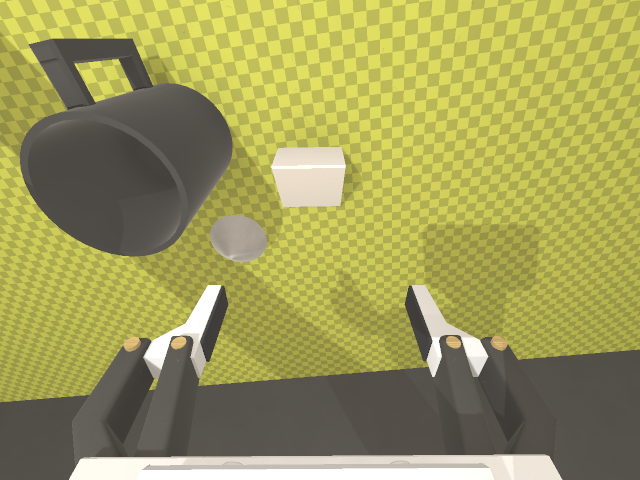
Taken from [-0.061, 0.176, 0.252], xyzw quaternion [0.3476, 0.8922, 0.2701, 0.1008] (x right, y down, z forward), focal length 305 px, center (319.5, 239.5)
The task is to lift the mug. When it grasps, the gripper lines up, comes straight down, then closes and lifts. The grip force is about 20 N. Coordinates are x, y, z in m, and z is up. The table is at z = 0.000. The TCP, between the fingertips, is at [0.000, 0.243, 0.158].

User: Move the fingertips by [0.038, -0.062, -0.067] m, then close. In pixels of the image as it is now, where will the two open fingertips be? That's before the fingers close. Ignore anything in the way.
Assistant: [125, 186] and [259, 187]

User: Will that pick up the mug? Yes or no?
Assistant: Yes

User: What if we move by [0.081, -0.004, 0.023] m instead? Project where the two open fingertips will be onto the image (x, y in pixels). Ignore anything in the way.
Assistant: [95, 415] and [264, 414]

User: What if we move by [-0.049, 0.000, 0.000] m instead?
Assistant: [310, 228] and [518, 228]
